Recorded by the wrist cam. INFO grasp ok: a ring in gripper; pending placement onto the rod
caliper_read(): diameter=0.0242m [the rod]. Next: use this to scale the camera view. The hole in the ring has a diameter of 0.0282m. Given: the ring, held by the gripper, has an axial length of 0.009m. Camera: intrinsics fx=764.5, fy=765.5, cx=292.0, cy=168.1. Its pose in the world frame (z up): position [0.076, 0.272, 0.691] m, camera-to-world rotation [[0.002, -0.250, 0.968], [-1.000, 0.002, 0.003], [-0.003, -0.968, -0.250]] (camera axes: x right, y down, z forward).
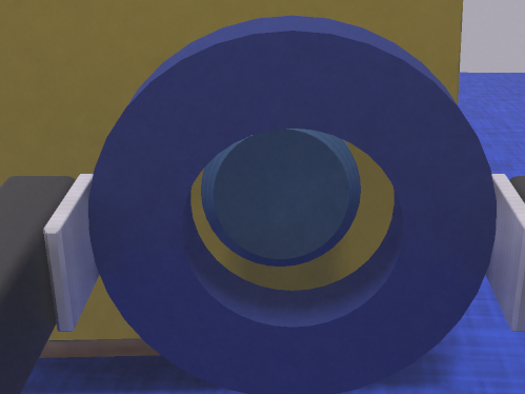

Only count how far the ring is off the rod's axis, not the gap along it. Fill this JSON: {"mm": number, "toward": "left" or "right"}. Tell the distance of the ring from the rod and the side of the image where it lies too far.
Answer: {"mm": 1.4, "toward": "right"}

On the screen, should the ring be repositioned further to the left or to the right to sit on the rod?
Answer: It should be repositioned further to the left.

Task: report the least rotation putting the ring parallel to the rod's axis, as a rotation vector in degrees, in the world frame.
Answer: [0, 8, 2]

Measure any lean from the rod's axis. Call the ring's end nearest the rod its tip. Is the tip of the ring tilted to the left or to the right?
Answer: The tip is tilted to the right.

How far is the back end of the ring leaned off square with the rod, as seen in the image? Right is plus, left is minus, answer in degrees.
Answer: -3°

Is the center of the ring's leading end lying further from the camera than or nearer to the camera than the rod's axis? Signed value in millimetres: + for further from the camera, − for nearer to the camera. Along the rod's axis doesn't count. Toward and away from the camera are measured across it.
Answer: -1.1

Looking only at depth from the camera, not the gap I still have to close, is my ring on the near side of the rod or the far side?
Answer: It's on the near side.

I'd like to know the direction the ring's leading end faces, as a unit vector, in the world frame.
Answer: [0.99, 0.00, 0.13]

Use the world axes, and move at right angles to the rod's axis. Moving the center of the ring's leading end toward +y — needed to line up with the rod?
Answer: Yes

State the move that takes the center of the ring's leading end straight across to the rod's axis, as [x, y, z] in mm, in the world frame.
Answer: [-0.1, 1.3, -1.2]

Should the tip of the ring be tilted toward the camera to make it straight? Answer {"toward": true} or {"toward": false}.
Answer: {"toward": false}

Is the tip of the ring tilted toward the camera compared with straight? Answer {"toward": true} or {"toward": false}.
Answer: {"toward": true}
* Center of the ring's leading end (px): (292, 202)
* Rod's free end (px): (281, 195)
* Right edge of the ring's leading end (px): (479, 184)
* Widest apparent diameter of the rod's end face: 136 px
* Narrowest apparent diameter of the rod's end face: 129 px
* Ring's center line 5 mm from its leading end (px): (292, 218)
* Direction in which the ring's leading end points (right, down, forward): [0.00, -0.38, 0.93]
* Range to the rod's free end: 11.4 cm
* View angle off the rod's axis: 17 deg
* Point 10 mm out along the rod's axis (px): (283, 216)
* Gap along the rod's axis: 7.7 mm
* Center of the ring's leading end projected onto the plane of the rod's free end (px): (290, 187)
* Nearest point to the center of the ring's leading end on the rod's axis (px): (283, 211)
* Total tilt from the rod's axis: 8 deg
